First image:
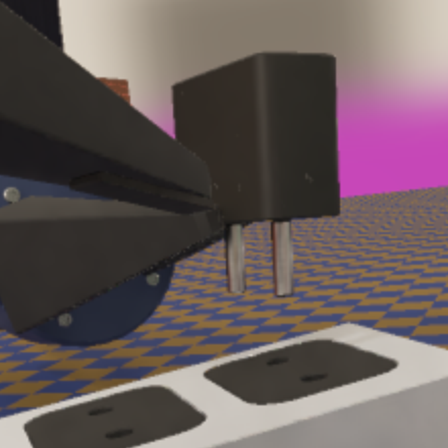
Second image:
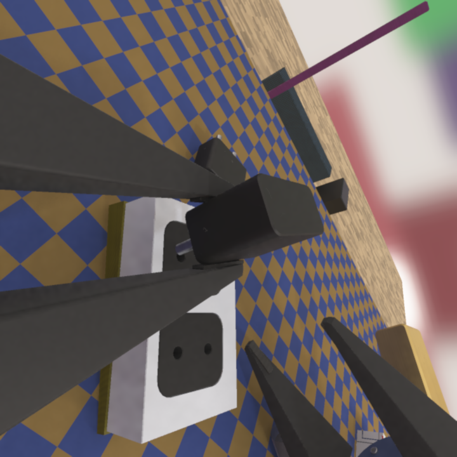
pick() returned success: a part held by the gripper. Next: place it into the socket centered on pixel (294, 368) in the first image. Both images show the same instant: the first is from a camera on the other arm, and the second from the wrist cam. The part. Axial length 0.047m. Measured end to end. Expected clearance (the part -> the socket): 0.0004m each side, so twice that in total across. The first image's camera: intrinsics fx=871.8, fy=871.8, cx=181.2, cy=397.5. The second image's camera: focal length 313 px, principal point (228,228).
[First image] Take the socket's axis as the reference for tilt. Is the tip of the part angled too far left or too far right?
Too far left
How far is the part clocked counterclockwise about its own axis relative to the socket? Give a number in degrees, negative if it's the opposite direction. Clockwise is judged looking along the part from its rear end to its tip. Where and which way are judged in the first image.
12
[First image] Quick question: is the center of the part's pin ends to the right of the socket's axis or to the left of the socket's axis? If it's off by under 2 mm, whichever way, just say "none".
left
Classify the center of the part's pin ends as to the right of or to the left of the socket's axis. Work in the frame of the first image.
left
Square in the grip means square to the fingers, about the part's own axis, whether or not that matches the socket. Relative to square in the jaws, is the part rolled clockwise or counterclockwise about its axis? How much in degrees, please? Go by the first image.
clockwise, 1°
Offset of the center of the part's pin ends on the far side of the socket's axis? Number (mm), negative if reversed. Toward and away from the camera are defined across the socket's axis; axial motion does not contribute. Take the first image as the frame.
15
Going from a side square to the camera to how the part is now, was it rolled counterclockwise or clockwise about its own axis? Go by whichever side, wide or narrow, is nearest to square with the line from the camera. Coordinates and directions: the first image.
counterclockwise
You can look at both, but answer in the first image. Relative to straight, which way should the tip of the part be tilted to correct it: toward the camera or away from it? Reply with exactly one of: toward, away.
away
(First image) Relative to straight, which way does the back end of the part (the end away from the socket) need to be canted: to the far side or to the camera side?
Camera side
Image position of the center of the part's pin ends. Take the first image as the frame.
(259,294)
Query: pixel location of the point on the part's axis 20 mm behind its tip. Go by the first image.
(254,202)
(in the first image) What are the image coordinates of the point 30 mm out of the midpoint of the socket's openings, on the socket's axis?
(269,226)
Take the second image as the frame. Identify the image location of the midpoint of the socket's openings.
(195,259)
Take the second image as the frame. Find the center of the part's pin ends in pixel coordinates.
(195,248)
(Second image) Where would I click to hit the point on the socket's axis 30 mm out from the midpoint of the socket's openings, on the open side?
(248,251)
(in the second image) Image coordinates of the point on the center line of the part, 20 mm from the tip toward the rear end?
(232,233)
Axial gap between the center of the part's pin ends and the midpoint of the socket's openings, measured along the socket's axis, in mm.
14 mm
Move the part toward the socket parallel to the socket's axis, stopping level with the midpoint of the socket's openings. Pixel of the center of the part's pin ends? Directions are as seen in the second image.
(171,253)
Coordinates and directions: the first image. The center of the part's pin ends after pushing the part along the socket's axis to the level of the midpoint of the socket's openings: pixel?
(270,355)
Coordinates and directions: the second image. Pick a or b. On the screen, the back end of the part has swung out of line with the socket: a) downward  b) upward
b
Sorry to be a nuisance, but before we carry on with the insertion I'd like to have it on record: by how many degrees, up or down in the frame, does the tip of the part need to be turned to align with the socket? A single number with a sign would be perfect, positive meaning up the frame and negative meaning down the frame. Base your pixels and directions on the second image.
+9°
